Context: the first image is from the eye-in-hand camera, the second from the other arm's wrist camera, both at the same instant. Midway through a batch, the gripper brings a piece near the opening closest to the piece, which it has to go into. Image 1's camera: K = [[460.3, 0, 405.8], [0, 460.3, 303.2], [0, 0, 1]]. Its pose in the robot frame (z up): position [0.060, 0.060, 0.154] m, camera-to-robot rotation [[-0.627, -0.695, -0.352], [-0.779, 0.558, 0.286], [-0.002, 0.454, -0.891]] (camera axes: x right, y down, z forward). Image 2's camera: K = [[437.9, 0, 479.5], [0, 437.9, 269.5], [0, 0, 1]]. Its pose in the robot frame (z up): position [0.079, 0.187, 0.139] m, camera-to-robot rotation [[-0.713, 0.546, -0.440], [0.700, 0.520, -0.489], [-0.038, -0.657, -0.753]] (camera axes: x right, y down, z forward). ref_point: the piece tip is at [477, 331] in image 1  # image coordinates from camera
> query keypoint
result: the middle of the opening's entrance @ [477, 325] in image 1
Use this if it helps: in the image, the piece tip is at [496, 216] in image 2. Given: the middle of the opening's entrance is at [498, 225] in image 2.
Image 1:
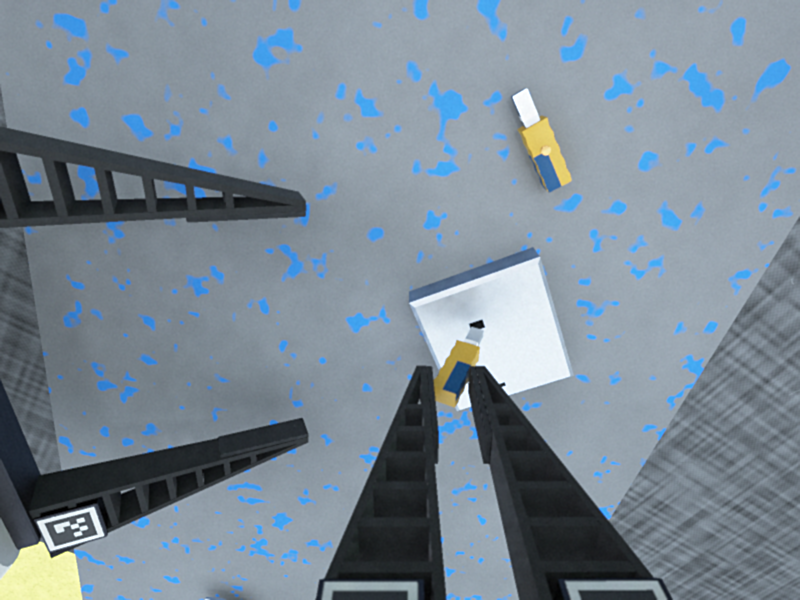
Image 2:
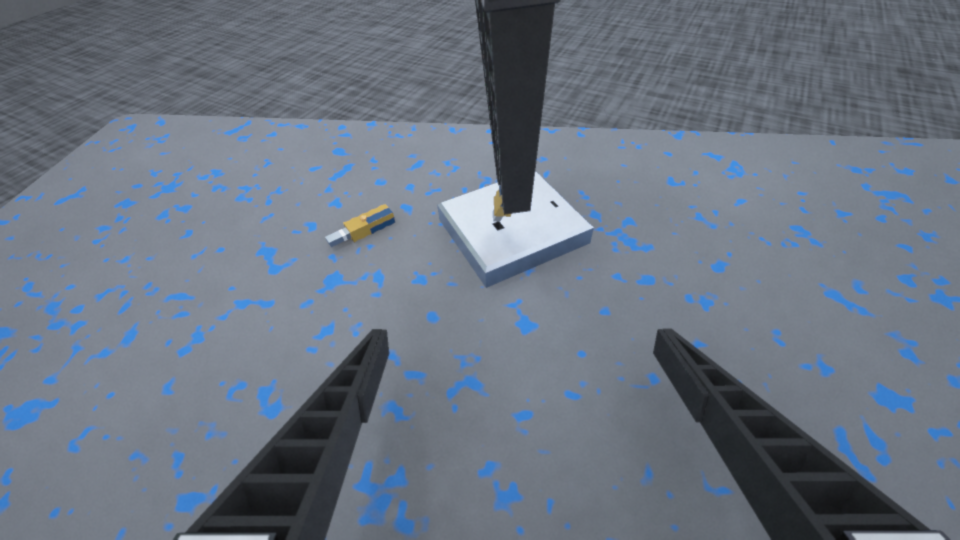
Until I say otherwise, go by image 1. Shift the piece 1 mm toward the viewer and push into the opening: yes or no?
No. That move goes the wrong way. Tilt the piece's back end 28 deg to the right and 4 deg toward the viewer, pivoting on its tip. Roll it 23 deg anticlockwise, as seen from its back end. Shift the piece 1 mm away from the viewer. Then push it straight in.
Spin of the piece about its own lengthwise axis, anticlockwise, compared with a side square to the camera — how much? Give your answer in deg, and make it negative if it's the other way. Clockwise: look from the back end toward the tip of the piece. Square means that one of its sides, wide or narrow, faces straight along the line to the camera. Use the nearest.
16
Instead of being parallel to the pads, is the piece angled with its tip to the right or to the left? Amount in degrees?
26 deg right
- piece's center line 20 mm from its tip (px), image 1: [456, 371]
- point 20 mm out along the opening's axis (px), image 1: [485, 356]
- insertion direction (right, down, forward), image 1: [0.00, -0.45, 0.89]
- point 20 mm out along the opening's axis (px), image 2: [498, 188]
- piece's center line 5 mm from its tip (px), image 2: [499, 211]
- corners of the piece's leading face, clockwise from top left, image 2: [492, 211], [499, 211], [499, 222], [492, 221]
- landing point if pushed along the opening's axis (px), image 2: [496, 227]
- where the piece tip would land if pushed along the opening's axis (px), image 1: [475, 323]
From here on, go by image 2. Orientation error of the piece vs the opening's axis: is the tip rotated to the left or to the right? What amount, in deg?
14 deg left
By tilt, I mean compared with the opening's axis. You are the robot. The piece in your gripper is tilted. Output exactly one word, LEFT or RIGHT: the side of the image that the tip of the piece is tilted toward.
LEFT
